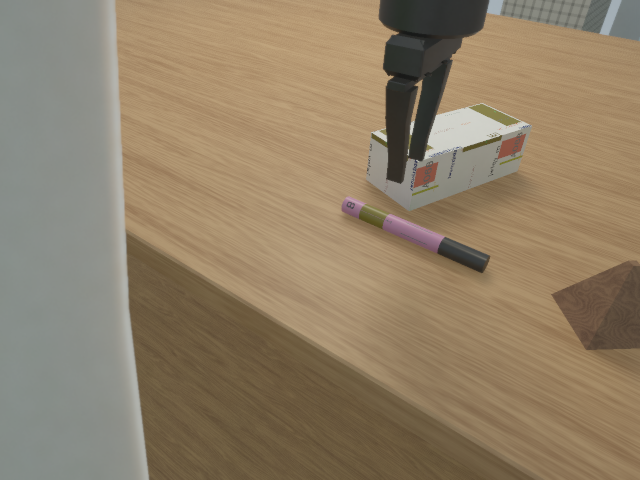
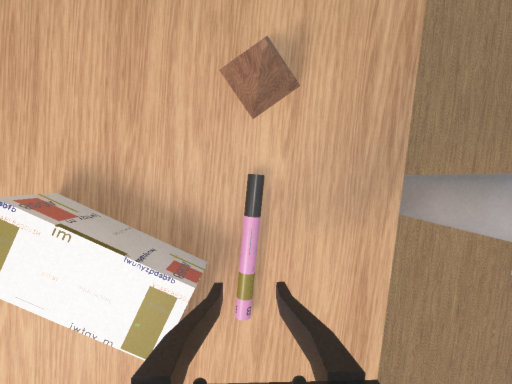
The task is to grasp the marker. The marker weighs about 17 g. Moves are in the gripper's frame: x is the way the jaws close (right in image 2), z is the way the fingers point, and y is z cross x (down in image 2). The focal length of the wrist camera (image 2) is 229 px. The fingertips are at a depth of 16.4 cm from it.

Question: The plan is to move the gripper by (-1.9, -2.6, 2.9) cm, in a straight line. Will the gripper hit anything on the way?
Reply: No.

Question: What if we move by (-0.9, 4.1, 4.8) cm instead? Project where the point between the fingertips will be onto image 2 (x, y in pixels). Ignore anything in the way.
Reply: (240, 308)

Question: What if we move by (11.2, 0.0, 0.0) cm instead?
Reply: (403, 288)

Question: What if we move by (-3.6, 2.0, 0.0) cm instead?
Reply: (199, 317)

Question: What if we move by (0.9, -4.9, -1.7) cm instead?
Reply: (264, 227)

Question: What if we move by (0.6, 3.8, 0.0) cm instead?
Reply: (257, 341)

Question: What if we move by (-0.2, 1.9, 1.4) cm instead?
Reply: (246, 305)

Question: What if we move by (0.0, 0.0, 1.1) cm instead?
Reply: (249, 283)
